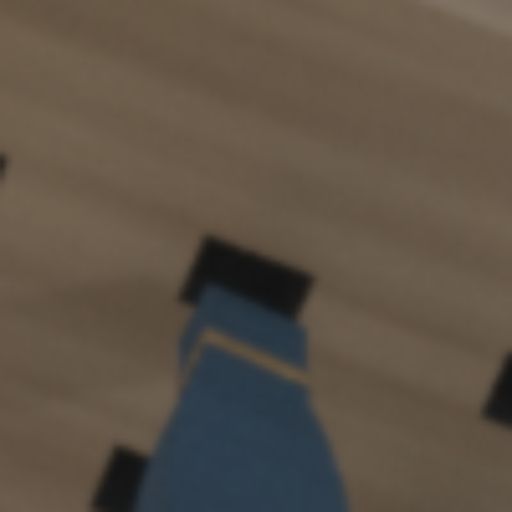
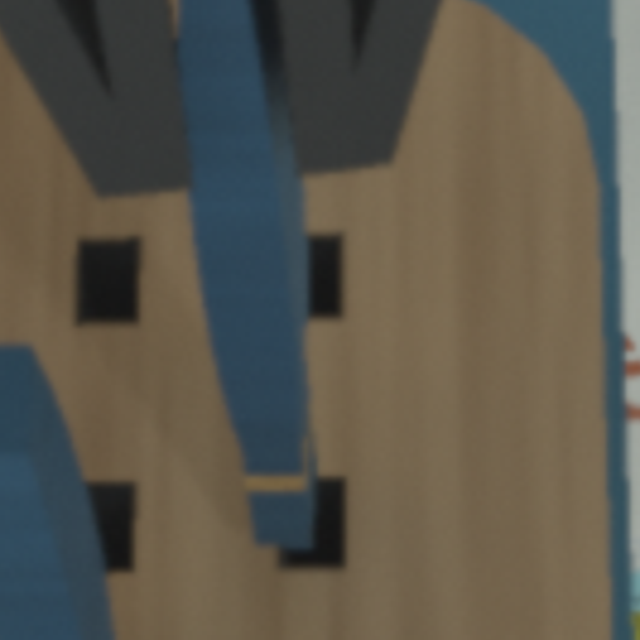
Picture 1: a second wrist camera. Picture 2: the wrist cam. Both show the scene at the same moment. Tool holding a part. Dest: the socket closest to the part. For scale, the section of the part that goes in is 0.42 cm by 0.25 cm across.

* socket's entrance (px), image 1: (246, 288)
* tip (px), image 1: (243, 331)
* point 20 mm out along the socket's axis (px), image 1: (245, 489)
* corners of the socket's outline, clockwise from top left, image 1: (204, 232), (317, 276), (287, 343), (175, 301)
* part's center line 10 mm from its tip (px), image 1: (242, 428)
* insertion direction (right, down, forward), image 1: [-0.01, -0.24, 0.97]
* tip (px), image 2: (286, 507)
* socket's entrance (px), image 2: (311, 523)
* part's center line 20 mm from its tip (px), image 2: (255, 252)
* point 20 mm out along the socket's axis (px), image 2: (284, 273)
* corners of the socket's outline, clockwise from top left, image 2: (278, 477), (345, 476), (345, 568), (277, 570)
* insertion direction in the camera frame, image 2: [0.02, 0.35, 0.94]
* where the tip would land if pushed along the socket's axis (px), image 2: (289, 529)
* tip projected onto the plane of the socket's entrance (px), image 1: (243, 313)
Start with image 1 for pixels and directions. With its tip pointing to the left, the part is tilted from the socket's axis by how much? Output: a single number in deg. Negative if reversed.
0
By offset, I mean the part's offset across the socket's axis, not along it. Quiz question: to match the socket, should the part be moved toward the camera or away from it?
Toward it
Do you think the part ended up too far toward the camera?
No
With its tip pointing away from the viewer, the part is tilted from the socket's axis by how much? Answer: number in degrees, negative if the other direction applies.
0
